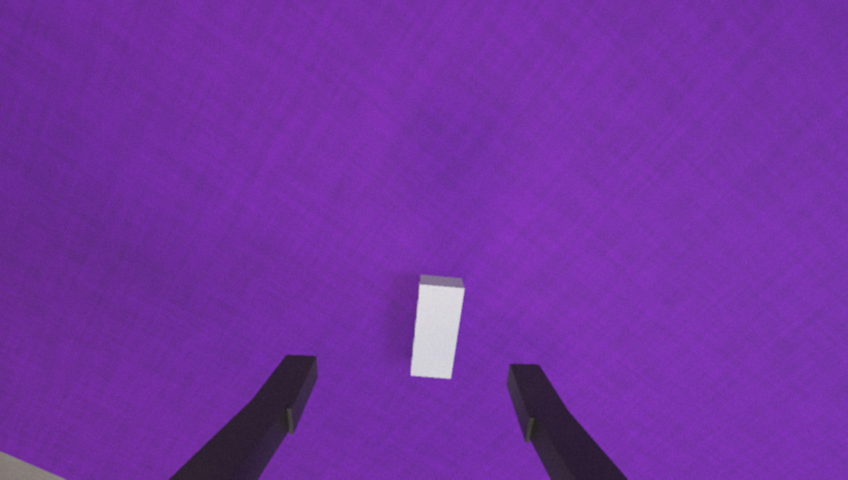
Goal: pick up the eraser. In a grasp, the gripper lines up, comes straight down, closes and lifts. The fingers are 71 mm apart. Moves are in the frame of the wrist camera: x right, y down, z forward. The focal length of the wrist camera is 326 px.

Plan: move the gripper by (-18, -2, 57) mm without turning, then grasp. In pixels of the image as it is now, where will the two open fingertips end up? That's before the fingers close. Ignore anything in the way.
(319, 323) and (449, 328)

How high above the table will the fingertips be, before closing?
2 mm

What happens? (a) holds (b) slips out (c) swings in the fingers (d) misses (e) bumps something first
e
